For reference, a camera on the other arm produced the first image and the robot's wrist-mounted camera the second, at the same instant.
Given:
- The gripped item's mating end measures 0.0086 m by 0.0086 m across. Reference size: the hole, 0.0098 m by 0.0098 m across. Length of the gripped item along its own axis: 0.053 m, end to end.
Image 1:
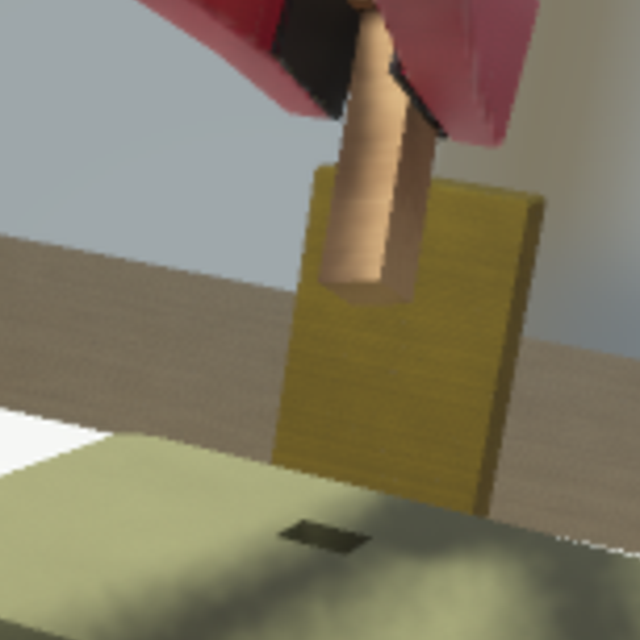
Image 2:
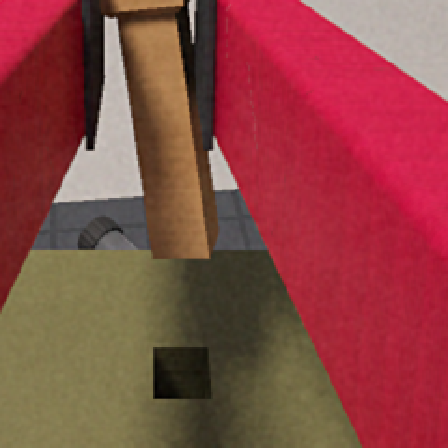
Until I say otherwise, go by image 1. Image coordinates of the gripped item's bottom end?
(365, 293)

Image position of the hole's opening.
(324, 536)

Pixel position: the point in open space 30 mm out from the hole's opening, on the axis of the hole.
(360, 308)

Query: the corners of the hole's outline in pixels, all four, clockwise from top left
(274, 536), (303, 519), (372, 537), (346, 555)

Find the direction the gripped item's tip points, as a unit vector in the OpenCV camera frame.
[-0.16, 0.97, -0.20]

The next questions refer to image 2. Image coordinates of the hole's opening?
(181, 372)

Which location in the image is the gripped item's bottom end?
(186, 245)

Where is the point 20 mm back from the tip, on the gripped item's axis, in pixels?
(168, 118)

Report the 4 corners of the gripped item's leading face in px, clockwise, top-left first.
(166, 233), (219, 232), (209, 258), (152, 259)

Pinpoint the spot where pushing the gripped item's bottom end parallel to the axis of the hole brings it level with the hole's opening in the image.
(182, 370)

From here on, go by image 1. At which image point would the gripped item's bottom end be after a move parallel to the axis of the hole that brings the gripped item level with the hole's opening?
(326, 536)

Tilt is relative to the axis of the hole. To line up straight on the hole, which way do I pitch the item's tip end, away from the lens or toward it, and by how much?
Away from the lens, 26°

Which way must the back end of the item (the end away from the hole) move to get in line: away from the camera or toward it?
Toward it

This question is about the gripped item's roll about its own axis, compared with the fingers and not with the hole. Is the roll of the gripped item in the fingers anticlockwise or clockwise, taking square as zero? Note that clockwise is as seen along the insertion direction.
Clockwise

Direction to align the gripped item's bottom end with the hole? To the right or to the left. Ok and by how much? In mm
0.3 mm left

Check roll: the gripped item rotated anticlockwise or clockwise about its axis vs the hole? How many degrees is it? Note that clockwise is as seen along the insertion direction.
13 degrees clockwise

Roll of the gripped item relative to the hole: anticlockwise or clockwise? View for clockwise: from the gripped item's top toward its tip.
Clockwise
